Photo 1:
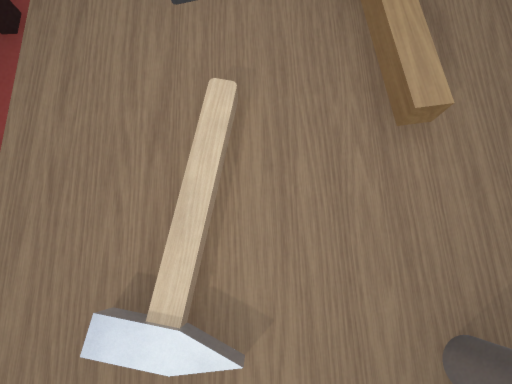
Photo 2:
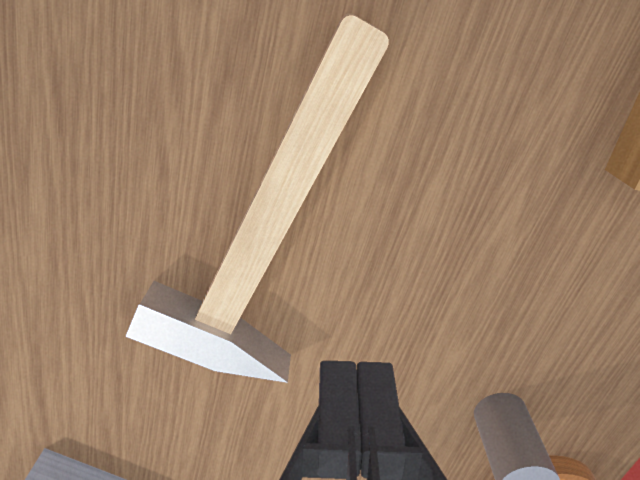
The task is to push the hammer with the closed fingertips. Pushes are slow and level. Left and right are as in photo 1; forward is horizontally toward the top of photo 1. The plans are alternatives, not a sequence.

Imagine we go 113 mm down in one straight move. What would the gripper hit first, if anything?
Nothing

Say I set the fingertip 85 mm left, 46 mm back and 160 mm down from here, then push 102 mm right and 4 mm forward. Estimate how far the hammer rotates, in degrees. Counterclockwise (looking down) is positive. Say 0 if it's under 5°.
-35

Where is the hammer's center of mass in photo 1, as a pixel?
[161, 323]

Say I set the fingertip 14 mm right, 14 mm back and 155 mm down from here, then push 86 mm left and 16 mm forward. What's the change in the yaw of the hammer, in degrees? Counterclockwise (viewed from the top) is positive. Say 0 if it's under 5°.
28

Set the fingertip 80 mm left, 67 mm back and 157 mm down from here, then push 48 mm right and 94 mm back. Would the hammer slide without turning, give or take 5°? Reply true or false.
false

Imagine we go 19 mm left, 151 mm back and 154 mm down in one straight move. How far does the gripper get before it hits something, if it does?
About 204 mm

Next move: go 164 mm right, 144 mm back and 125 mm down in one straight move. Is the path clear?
No

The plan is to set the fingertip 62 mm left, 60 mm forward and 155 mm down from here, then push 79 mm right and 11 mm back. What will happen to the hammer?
It slides, and turns clockwise by about 15° (seen from above).

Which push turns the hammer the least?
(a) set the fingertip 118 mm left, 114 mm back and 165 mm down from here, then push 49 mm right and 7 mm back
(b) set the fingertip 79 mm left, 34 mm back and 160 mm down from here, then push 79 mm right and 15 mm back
(a)

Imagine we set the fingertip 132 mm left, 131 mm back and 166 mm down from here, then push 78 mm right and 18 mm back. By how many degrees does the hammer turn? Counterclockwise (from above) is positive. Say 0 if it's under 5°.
29

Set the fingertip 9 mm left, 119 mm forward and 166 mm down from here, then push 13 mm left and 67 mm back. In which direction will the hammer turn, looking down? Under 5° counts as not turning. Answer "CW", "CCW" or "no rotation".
no rotation

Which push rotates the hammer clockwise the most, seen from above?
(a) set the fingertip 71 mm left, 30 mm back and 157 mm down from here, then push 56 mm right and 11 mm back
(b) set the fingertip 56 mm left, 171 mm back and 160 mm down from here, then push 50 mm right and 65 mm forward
(a)
